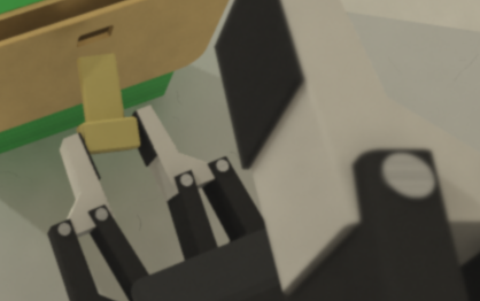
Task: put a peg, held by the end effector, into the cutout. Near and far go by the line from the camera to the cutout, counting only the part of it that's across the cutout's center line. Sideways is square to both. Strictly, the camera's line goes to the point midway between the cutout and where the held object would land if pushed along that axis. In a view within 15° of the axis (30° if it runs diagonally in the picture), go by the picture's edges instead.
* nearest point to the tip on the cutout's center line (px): x=105, y=55

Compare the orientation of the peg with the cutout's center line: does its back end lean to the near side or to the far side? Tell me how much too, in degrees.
far side, 17°

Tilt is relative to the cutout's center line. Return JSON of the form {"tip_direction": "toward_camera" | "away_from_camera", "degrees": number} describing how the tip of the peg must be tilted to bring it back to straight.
{"tip_direction": "away_from_camera", "degrees": 17}

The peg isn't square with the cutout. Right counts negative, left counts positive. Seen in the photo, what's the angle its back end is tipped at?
21°

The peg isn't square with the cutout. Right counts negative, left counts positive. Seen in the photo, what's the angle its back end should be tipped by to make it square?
-21°

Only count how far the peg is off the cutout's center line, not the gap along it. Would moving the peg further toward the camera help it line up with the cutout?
No

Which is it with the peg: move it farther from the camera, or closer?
Move it farther from the camera, 3.1 mm.
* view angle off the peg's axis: 82°
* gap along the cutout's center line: 10.0 mm
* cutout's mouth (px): x=95, y=36

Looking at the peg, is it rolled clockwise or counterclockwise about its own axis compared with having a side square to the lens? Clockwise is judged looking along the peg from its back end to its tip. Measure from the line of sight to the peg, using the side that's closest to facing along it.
clockwise
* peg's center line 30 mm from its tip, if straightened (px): x=129, y=117
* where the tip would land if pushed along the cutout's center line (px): x=85, y=37
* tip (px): x=95, y=56
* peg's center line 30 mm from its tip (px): x=106, y=129
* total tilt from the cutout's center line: 27°
